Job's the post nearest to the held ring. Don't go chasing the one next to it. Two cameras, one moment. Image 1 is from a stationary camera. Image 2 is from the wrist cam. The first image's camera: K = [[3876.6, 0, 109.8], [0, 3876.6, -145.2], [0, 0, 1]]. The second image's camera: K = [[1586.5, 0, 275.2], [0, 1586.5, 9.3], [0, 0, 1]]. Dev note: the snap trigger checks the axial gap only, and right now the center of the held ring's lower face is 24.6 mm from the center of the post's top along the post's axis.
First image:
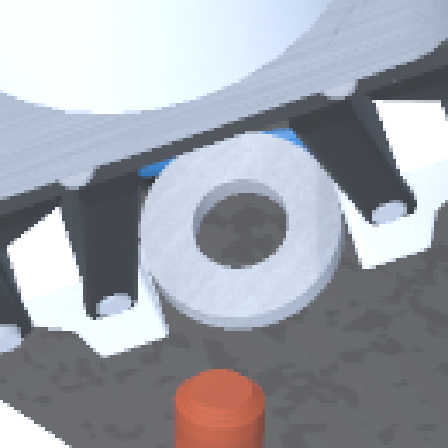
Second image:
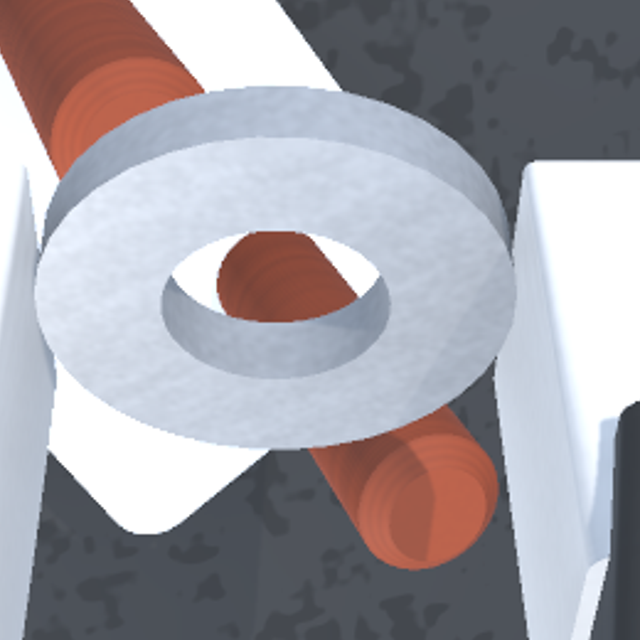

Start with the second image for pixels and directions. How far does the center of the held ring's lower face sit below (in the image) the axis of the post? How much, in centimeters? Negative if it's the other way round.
-0.17
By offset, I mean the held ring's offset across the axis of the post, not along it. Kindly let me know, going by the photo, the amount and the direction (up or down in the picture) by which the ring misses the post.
Up, 1.7 mm
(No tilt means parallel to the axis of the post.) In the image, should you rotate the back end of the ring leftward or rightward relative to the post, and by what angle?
Rightward, 15°
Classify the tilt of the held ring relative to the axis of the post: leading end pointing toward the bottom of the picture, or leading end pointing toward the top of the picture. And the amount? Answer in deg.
25 deg up
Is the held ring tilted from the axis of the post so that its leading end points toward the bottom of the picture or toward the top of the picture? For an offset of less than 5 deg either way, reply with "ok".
up
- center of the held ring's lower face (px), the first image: [244, 236]
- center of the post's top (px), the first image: [220, 388]
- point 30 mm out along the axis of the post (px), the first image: [226, 214]
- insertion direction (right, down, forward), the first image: [-0.01, 0.86, 0.52]
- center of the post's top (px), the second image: [140, 148]
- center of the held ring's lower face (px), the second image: [275, 252]
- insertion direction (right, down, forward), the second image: [-0.29, -0.25, 0.93]
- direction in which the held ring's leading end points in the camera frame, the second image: [0.00, -0.64, 0.77]
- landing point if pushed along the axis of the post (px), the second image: [179, 122]
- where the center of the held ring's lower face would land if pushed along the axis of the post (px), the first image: [239, 379]
